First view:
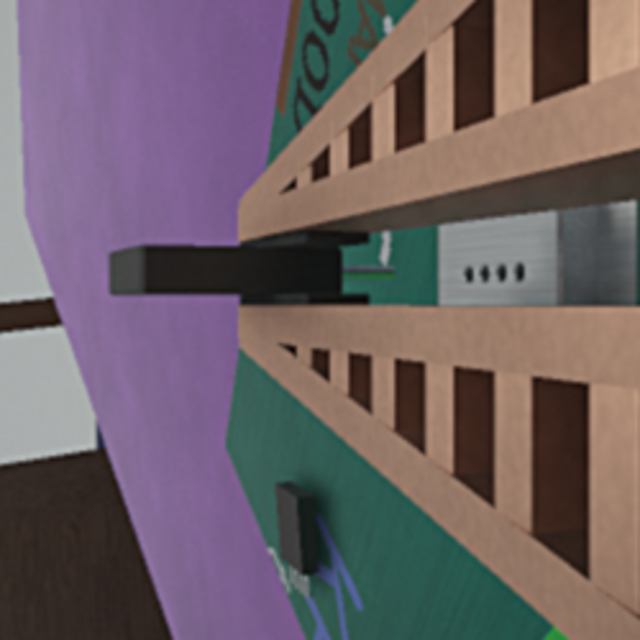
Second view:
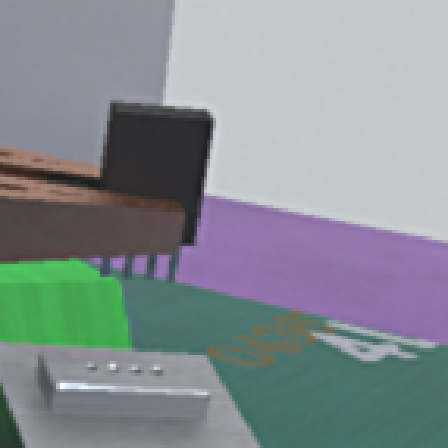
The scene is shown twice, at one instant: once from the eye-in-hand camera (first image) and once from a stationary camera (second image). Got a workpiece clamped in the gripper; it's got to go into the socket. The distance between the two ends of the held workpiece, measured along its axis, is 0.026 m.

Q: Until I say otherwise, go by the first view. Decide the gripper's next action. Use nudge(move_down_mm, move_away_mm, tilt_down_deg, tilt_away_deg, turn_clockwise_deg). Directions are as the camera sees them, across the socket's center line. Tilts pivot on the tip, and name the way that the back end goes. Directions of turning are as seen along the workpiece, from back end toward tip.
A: nudge(-0.2, 0.0, 0, 0, 0)
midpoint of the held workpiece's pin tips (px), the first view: [369, 274]
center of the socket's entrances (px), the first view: [492, 273]
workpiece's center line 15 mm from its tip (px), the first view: [235, 272]
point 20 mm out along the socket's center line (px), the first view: [327, 271]
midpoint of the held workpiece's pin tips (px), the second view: [137, 278]
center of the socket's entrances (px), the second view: [124, 369]
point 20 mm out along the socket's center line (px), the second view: [143, 248]
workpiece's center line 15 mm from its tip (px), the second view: [151, 183]
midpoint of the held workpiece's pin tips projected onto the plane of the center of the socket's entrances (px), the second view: [124, 369]
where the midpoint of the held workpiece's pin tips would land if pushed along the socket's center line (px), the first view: [492, 275]
